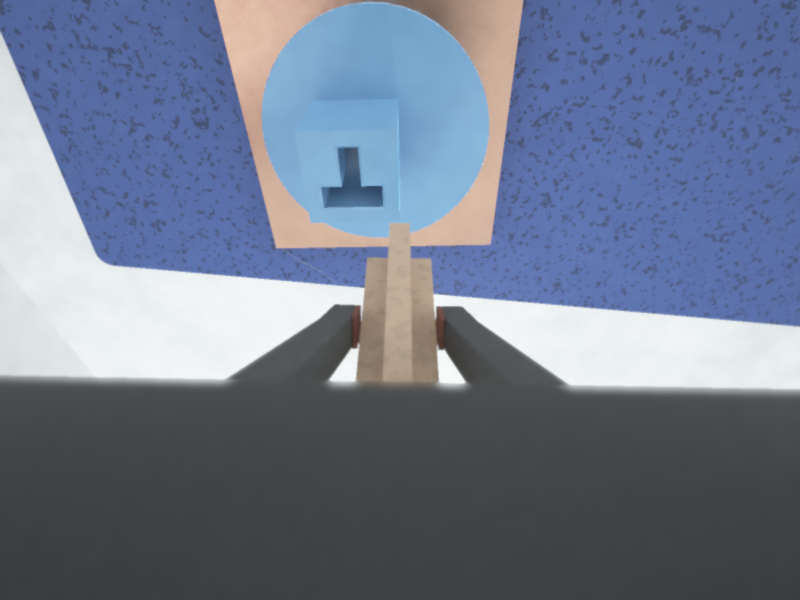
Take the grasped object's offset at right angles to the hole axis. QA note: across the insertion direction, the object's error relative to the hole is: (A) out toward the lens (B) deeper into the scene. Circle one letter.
B
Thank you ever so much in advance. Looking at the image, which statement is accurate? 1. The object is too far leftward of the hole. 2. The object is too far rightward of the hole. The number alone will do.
2
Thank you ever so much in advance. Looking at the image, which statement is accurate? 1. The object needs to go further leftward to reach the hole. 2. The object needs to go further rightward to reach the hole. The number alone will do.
1
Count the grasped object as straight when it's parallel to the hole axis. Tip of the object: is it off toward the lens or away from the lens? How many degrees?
Toward the lens, 5°
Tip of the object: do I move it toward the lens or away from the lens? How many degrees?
Away from the lens, 5°
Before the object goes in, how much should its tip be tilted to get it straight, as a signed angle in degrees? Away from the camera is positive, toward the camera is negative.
+5°
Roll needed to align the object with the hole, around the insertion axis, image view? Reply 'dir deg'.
ccw 2
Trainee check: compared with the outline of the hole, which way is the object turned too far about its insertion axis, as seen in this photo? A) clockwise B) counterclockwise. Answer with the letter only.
A
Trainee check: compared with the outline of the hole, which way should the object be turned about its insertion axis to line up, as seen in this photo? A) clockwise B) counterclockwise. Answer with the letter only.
B
